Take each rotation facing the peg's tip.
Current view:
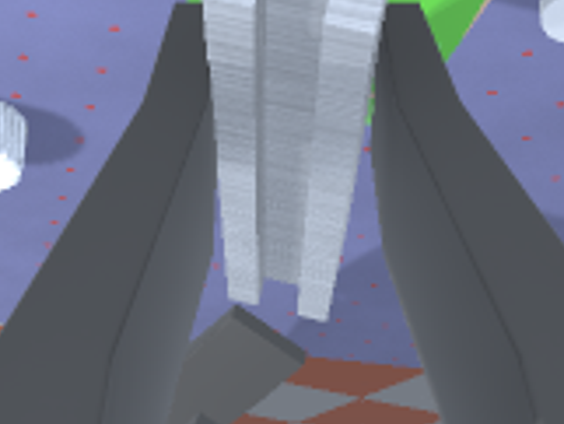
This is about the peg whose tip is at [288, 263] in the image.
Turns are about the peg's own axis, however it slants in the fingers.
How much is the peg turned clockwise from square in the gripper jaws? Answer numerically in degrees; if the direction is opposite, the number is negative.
-14
